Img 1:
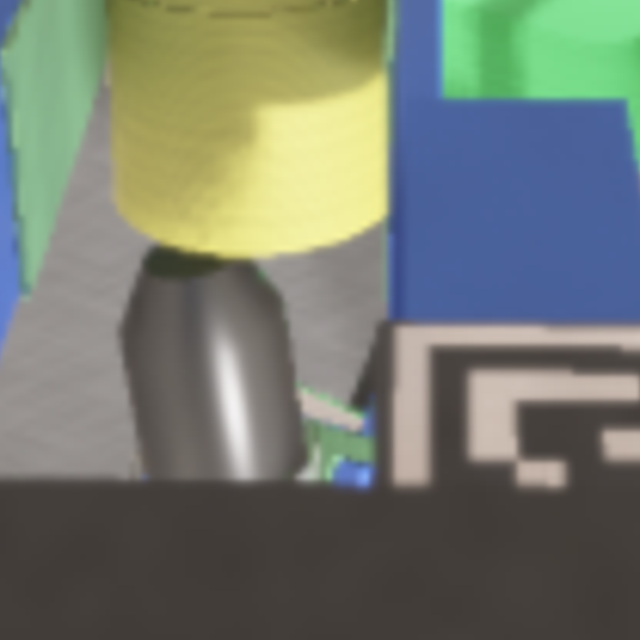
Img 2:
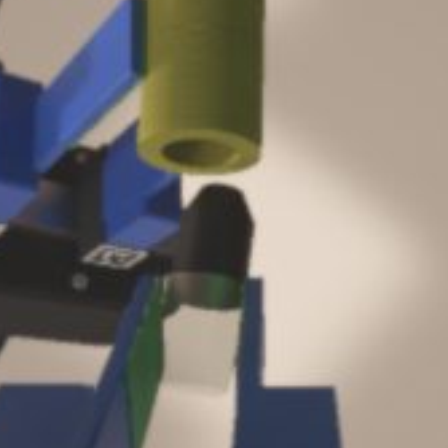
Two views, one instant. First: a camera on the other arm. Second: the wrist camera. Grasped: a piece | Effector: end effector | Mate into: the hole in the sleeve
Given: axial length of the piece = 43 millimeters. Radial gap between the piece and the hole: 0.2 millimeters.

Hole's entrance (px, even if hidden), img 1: (255, 187)
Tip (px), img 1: (191, 254)
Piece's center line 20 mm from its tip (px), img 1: (221, 438)
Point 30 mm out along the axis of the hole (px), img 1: (261, 463)
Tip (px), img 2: (222, 191)
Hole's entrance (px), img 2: (200, 154)
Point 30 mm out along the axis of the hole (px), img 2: (194, 290)
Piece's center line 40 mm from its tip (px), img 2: (195, 373)
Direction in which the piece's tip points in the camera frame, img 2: [0.12, -0.94, 0.31]
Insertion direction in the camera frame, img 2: [0.02, -0.97, 0.25]
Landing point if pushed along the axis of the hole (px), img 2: (223, 161)
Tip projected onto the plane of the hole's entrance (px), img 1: (189, 187)

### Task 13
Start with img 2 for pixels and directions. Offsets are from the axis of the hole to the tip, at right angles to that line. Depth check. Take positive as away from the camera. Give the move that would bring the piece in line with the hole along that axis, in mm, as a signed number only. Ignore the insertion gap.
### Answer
-4

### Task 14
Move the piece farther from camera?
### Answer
No

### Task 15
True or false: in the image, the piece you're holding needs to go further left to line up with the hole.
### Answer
True

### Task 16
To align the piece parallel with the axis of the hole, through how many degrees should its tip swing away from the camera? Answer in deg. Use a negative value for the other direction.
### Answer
-3
